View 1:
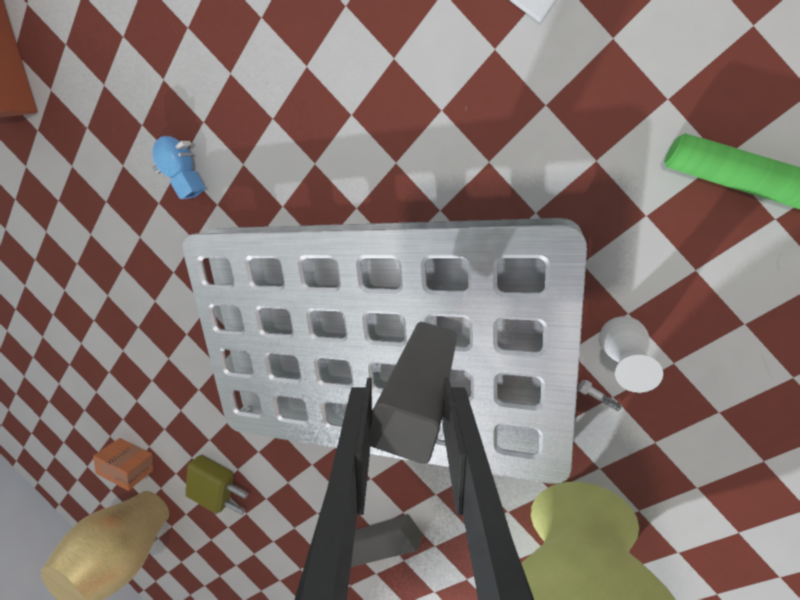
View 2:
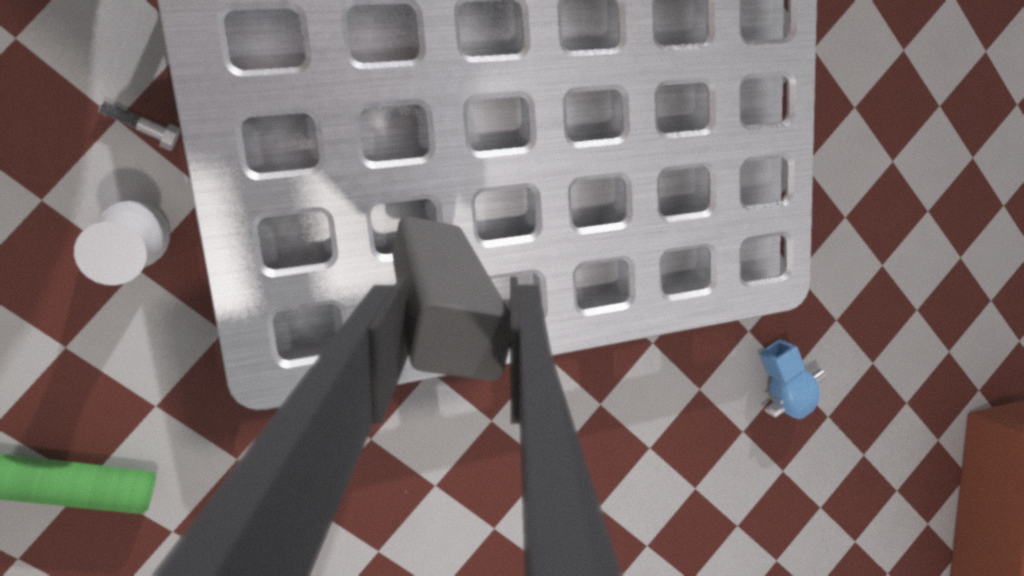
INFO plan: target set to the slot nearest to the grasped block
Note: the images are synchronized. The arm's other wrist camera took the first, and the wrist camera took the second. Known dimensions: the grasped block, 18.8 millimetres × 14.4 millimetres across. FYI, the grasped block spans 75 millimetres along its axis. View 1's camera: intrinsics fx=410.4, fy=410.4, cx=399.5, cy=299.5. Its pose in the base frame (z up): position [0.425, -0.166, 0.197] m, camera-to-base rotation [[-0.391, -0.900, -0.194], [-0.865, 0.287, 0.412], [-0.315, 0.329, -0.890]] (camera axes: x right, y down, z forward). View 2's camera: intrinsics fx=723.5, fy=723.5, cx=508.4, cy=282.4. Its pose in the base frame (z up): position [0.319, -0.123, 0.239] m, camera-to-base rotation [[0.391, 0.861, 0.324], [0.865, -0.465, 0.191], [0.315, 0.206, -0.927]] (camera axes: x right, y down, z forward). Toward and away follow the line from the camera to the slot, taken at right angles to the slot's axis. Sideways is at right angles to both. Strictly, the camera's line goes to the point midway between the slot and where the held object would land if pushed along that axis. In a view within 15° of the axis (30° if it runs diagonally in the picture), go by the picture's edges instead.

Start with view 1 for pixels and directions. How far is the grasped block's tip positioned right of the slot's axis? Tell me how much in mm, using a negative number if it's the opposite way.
-4.0

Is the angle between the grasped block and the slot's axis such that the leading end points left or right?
Left

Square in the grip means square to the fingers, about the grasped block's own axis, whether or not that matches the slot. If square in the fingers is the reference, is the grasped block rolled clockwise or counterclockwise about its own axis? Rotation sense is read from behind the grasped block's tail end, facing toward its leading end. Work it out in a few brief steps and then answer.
Across its leading end, its midline runs from (415, 334) to (453, 346)
Square in the fingers, that would run from (414, 339) to (454, 341)
So it's rolled about 13° clockwise
Answer: Clockwise

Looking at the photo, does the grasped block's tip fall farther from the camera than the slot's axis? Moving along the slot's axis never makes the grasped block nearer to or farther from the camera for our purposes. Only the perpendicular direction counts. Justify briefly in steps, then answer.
View 1: leading end at (434, 340), slot at (448, 332)
View 2: leading end at (427, 244), slot at (406, 227)
Let g be the gap along the axis, d the offset away from view 1's camera, and s the offset to the right in view 1
s ≈ -4.0 mm
In view 1 it looks 5.9 mm out along the axis: 0.45 g + 0.89 d + 0.02 s = 5.9
In view 2 it looks 0.3 mm across the axis (down is positive): -0.97 d + 0.25 s = 0.3
Solving: g = 15.9 mm, d = -1.3 mm
Answer: No

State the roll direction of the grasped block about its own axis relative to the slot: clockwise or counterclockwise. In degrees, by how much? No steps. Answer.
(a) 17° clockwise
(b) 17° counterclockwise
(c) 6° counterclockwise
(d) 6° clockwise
a

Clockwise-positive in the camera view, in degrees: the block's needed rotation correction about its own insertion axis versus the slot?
-17°

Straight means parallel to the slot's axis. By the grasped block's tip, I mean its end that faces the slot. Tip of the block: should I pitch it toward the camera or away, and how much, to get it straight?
Toward, 8°

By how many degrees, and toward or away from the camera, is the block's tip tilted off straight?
8 degrees, away from the camera.
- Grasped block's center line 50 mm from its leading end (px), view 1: (416, 393)
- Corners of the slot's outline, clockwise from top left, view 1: (426, 316), (469, 318), (469, 349), (428, 346)
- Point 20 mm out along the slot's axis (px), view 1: (438, 351)
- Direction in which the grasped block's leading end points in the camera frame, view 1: [0.20, -0.25, 0.95]
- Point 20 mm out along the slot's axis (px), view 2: (419, 237)
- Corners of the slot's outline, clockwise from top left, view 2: (370, 205), (435, 198), (441, 248), (376, 257)
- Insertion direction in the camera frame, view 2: [-0.31, -0.21, 0.93]
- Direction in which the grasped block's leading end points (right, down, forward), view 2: [-0.20, -0.30, 0.93]
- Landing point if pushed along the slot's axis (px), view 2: (416, 236)
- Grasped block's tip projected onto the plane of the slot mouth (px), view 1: (442, 326)
